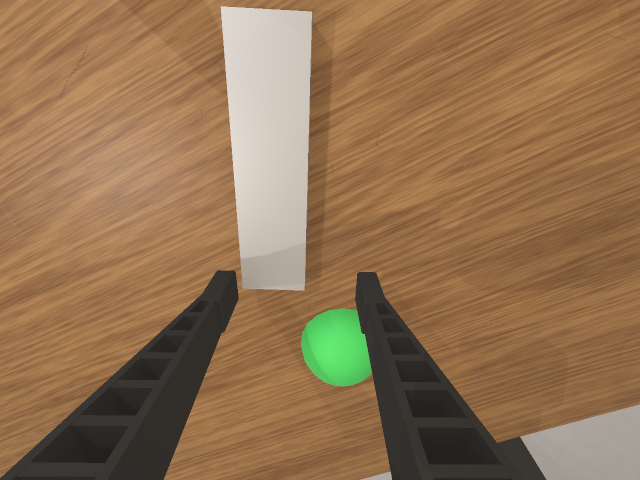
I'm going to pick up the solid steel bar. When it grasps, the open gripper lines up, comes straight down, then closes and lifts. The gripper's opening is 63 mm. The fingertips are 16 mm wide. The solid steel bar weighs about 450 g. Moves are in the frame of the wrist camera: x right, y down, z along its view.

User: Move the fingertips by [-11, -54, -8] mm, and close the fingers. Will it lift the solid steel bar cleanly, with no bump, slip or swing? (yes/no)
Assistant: yes

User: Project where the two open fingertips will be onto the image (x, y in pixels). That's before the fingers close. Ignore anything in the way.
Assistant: [210, 181] and [336, 183]

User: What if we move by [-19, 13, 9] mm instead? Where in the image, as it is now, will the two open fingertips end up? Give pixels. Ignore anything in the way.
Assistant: [208, 304] and [320, 306]

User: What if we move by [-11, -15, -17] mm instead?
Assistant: [204, 258] and [337, 260]

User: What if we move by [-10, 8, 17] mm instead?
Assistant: [228, 294] and [335, 296]

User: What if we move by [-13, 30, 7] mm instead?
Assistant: [218, 337] and [331, 338]
